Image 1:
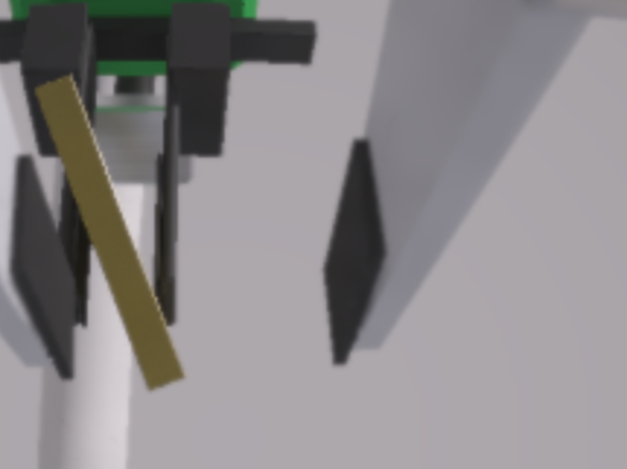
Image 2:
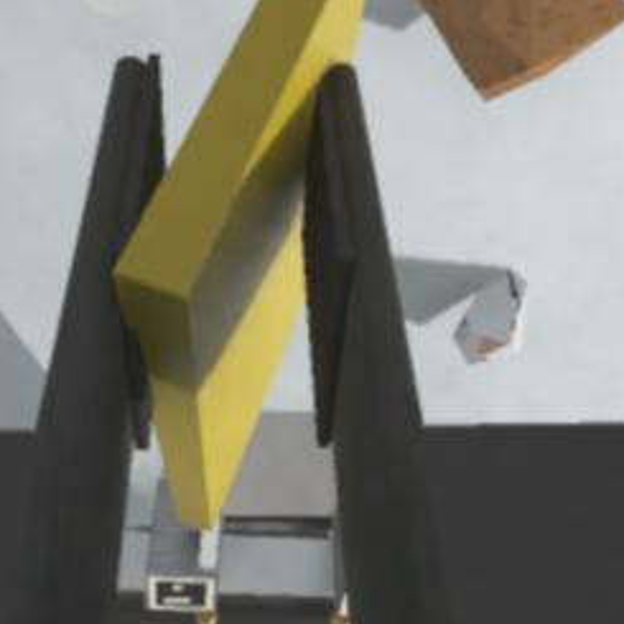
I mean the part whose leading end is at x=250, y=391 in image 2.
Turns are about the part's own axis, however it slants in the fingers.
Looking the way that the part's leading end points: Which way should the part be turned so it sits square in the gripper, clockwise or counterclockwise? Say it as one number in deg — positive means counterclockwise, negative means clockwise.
21
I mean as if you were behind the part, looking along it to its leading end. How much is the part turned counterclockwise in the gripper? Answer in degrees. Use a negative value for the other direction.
-21
